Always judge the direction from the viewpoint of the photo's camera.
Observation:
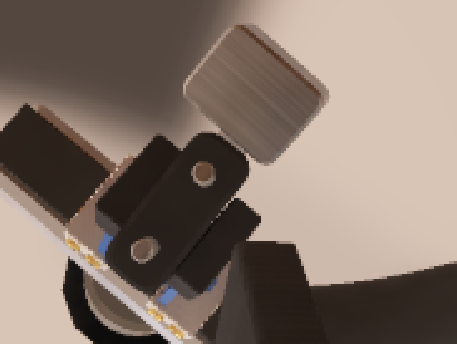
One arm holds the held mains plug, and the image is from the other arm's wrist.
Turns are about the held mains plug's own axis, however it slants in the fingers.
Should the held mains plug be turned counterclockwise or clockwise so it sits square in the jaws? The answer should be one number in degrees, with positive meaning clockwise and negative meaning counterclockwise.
1
